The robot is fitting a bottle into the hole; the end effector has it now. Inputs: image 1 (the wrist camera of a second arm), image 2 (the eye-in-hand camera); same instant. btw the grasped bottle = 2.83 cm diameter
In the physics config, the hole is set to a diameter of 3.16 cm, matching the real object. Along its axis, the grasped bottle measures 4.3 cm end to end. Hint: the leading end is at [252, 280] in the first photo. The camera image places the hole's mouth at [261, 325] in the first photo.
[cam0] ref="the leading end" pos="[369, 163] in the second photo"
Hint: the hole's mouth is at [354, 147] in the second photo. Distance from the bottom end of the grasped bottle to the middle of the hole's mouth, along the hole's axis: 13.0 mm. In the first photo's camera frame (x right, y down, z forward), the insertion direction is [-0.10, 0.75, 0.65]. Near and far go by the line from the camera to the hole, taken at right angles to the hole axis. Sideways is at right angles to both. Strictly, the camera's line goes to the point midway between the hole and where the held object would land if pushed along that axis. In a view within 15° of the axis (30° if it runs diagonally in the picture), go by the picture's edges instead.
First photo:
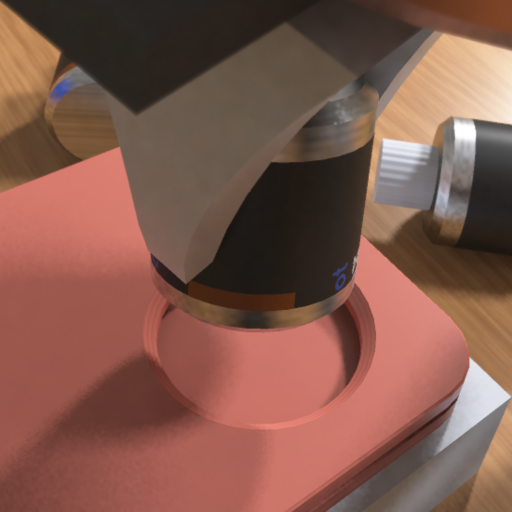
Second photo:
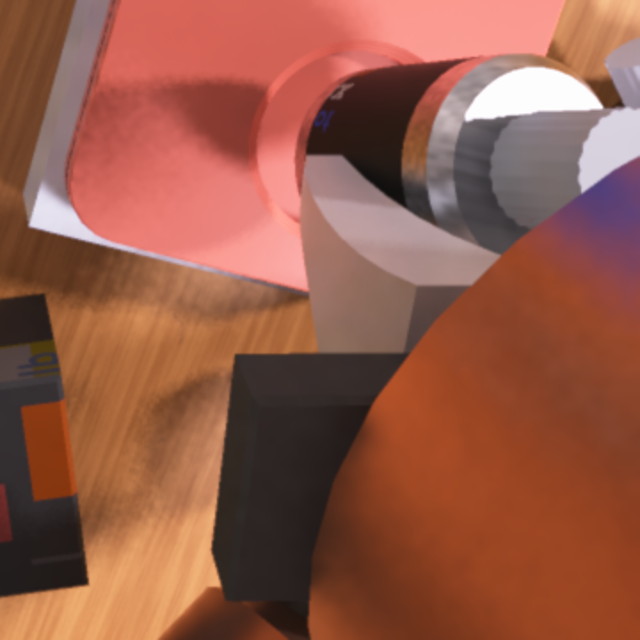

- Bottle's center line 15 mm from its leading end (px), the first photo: [260, 185]
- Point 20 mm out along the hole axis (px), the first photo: [269, 235]
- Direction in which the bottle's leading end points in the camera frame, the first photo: [-0.10, 0.91, 0.40]
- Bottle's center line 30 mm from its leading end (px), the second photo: [531, 170]
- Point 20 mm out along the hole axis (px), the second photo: [410, 173]
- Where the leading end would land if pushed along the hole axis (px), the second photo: [336, 146]
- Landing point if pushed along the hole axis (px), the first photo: [248, 337]
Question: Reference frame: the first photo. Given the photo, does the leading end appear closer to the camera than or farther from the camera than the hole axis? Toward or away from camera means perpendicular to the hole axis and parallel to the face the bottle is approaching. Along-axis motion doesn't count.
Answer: Closer
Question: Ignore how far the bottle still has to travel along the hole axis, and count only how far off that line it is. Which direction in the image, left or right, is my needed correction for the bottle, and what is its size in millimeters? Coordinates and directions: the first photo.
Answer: Right, 1.8 mm
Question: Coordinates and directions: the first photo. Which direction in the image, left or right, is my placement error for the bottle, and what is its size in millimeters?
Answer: Left, 1.8 mm
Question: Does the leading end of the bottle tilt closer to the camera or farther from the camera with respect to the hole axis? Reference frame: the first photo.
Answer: Closer
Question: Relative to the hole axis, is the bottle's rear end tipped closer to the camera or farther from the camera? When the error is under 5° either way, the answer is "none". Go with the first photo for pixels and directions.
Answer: Farther
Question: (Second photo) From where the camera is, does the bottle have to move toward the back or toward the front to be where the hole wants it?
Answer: back
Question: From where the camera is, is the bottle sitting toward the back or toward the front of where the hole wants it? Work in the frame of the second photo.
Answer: front
